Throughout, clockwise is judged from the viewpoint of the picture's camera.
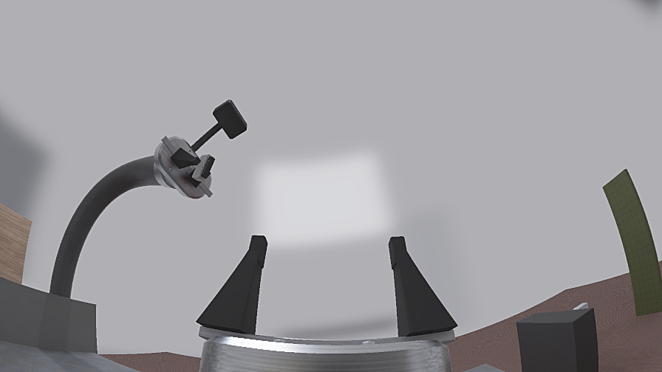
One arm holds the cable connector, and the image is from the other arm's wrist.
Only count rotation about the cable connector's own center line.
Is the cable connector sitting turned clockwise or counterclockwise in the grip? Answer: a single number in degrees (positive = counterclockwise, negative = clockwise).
20.0
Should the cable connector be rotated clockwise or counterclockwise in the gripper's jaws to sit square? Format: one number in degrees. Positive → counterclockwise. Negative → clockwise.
-20.0
